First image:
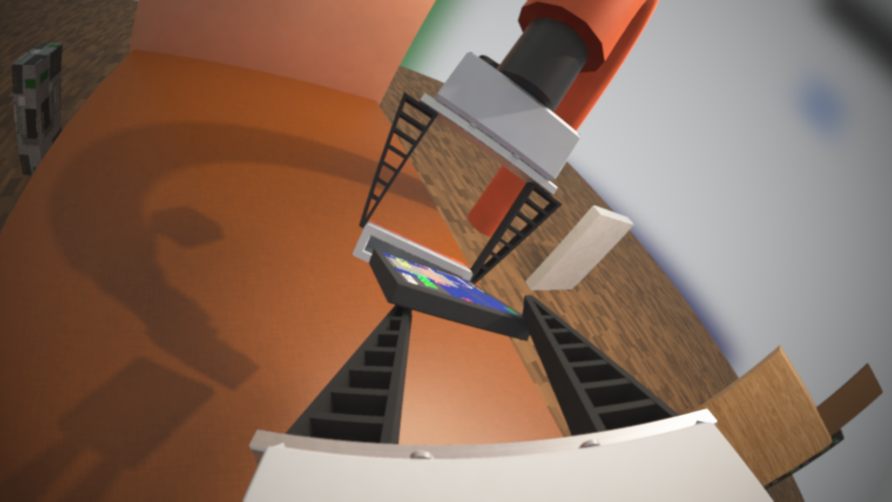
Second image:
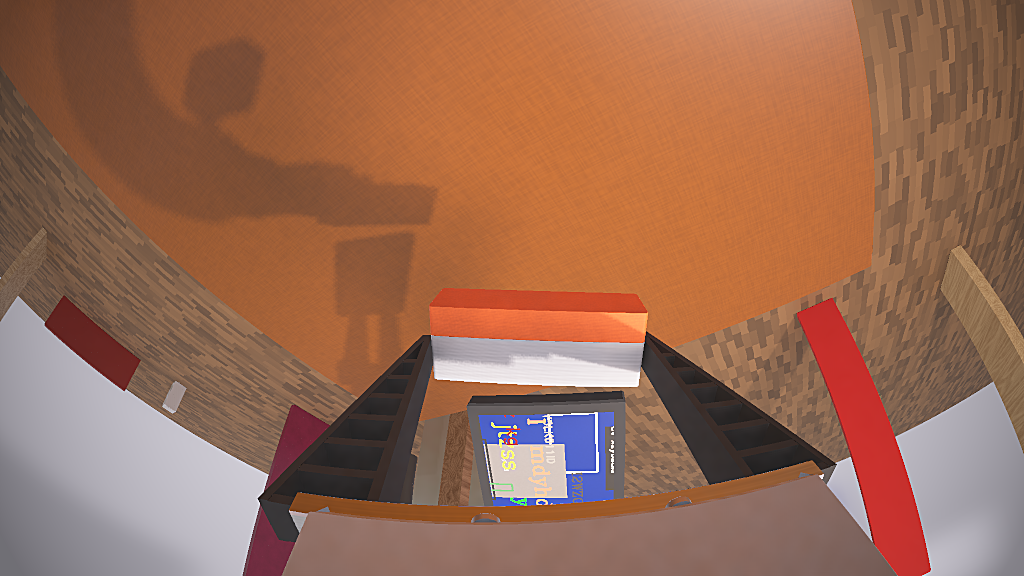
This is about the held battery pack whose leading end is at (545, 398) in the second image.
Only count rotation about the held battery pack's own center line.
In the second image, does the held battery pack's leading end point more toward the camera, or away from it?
toward
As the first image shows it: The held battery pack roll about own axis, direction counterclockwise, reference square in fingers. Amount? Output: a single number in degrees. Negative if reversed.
-21
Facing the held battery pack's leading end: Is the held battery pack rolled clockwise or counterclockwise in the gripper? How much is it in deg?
counterclockwise, 21 degrees
